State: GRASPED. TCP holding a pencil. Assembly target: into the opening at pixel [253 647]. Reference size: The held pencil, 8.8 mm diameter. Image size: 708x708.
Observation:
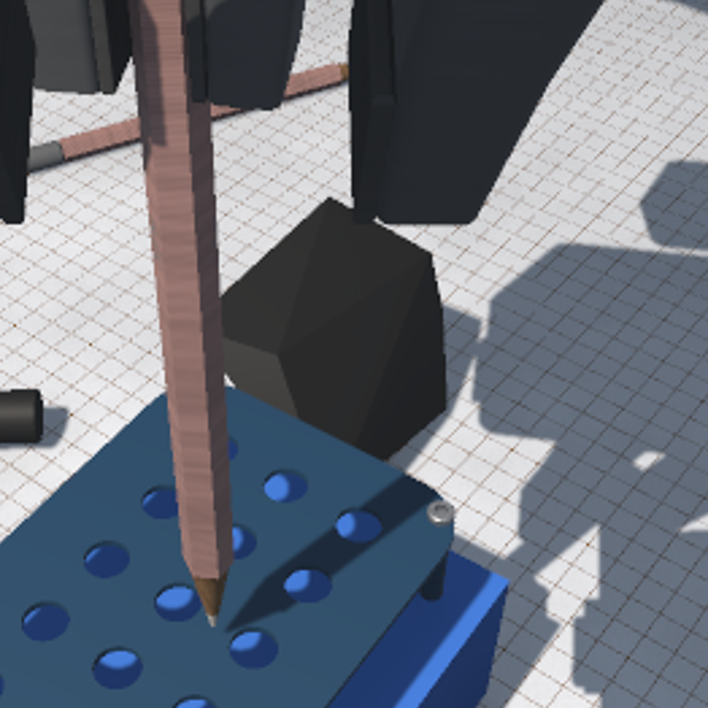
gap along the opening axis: 0.005 m
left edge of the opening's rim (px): (228,649)
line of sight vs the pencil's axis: 33 degrees
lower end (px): (213,625)
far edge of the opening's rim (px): (252,626)
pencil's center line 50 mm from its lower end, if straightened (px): (198,440)
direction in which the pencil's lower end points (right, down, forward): [0.02, 0.66, 0.75]
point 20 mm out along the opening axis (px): (250,583)
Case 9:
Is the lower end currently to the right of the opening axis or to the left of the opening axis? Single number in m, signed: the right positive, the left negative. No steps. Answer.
-0.007
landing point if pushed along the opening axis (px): (215,640)
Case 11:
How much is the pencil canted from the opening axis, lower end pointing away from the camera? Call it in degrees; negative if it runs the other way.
1
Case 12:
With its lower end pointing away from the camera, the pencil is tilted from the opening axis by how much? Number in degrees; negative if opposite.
1
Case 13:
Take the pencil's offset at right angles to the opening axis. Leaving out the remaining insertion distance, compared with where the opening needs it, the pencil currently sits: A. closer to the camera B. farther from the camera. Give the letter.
B
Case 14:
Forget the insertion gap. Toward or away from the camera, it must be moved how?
Toward the camera
